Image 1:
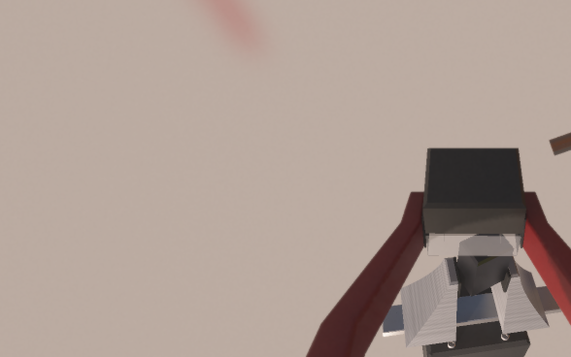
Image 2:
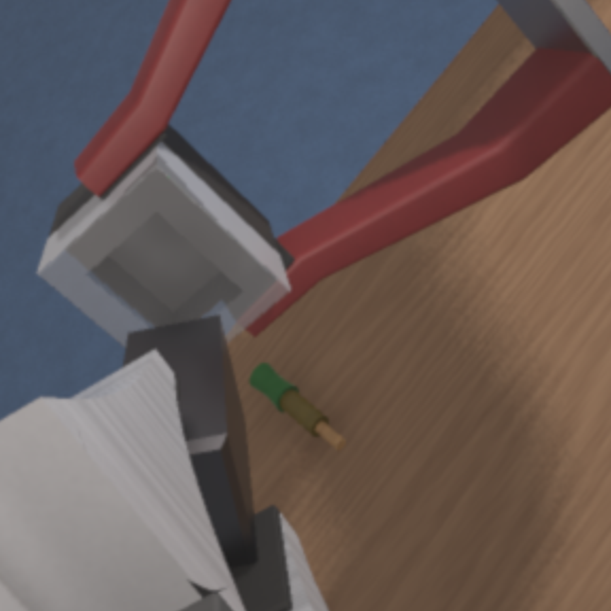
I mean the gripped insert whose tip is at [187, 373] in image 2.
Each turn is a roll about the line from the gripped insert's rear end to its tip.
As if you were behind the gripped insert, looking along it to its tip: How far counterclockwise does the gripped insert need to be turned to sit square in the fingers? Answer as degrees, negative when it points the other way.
21
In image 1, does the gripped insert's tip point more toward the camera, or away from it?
toward
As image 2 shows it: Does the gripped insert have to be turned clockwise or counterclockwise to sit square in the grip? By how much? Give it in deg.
21 degrees counterclockwise
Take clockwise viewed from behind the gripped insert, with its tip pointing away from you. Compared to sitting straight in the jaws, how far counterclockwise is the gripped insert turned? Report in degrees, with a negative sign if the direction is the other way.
-21
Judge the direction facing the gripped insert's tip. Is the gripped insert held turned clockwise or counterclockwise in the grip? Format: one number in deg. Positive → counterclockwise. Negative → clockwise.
21
